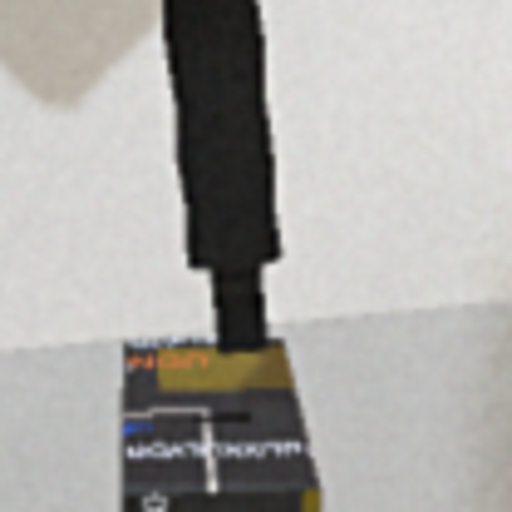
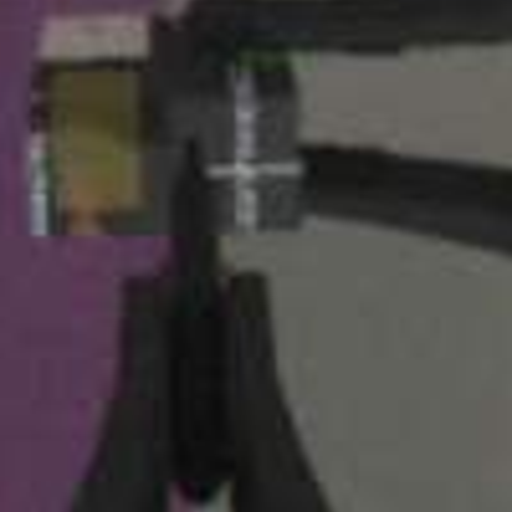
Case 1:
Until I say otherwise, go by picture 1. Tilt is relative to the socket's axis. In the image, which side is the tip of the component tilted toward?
Right

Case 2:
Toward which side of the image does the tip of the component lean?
Right

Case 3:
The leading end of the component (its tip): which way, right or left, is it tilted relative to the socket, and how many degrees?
Right, 5°

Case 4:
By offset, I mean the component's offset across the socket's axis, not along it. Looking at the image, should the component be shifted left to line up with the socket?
Yes
